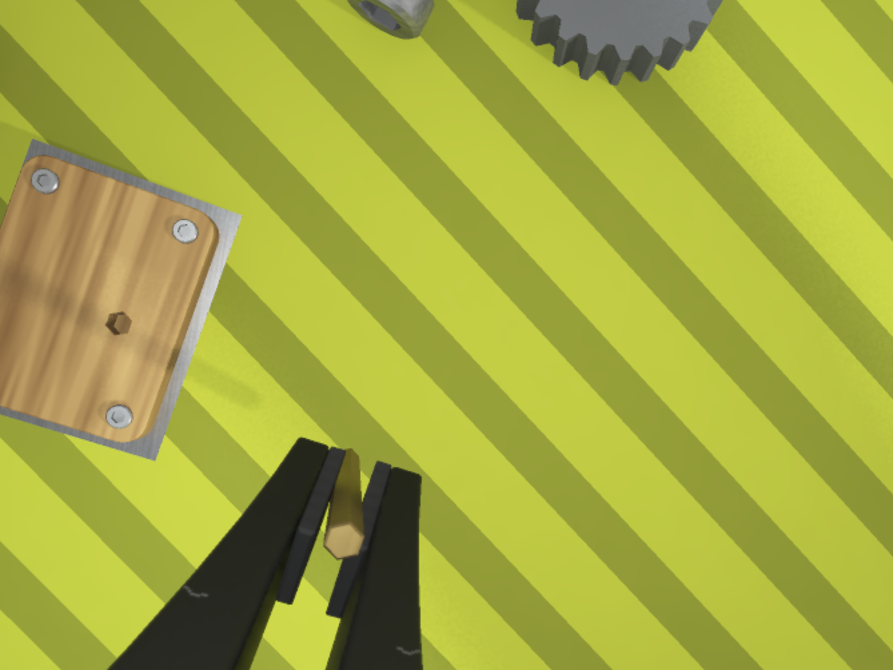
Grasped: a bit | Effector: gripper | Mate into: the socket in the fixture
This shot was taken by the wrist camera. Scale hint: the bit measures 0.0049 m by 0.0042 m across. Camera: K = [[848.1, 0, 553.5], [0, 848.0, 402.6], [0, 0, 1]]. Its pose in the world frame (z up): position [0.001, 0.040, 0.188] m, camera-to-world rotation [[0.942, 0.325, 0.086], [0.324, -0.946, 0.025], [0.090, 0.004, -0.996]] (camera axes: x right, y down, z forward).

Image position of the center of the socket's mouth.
[118, 323]
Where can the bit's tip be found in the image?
[347, 458]
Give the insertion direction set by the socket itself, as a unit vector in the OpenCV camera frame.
[-0.20, -0.04, 0.98]
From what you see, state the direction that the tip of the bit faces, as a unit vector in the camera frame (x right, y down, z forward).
[-0.23, -0.05, 0.97]
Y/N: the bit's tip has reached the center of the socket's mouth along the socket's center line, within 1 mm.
No
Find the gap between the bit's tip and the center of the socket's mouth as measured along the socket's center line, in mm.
11 mm
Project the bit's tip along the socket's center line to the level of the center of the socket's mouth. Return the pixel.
[349, 453]
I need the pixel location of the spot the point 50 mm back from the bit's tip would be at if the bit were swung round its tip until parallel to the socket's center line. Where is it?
[334, 492]
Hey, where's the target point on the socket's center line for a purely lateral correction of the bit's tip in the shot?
[101, 320]
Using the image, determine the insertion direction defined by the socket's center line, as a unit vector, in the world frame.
[-0.11, 0.00, -0.99]
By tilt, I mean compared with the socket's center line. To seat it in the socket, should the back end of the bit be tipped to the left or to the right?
left
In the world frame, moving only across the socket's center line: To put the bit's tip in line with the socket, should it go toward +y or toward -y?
+y
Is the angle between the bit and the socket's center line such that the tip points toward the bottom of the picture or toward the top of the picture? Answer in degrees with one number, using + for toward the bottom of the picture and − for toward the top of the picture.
-1
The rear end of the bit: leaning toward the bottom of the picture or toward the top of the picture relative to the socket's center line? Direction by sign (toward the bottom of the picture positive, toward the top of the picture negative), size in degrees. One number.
1
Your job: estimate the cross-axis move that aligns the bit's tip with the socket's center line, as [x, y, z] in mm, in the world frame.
[-54.7, 11.6, 6.3]
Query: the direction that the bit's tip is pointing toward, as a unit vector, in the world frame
[-0.15, 0.00, -0.99]
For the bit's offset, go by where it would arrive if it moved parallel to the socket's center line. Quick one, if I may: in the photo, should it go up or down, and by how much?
Up, 29 mm
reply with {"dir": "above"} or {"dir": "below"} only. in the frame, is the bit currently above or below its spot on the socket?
{"dir": "below"}
